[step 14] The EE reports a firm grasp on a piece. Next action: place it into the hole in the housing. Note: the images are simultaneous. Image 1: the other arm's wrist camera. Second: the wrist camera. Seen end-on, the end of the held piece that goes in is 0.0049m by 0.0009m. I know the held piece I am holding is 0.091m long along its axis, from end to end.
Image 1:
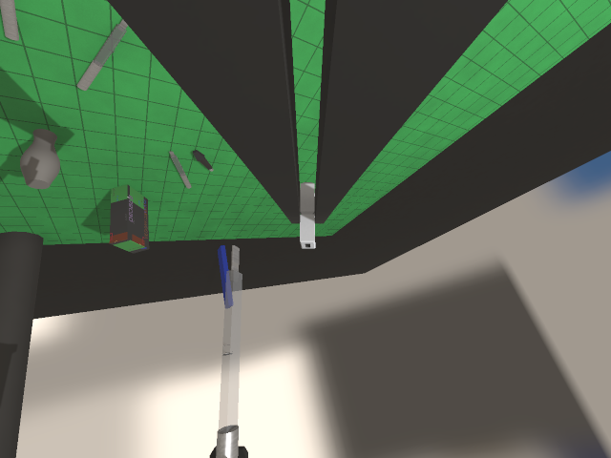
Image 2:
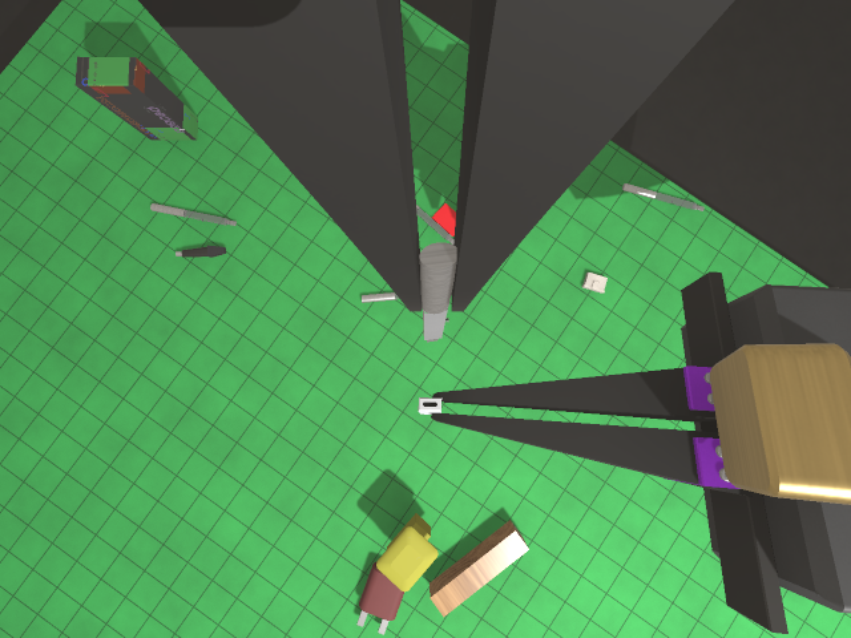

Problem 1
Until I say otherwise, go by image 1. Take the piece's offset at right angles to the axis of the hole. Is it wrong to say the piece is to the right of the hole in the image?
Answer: Yes
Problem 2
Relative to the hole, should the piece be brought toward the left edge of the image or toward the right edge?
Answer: It should be brought toward the right edge.
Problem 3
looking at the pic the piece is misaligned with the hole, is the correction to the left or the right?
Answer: to the right
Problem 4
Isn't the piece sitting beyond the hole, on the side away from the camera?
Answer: Yes
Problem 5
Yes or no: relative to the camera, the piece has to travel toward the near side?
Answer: Yes
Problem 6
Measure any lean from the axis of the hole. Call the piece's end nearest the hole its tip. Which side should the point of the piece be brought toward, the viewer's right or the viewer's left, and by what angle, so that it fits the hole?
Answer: The viewer's right, 3°
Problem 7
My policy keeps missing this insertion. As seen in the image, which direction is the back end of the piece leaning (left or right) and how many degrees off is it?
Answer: Right, 3 degrees
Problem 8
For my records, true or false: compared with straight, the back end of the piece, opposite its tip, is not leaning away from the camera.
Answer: True
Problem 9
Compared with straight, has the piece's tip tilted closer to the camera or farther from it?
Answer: Farther from the camera.
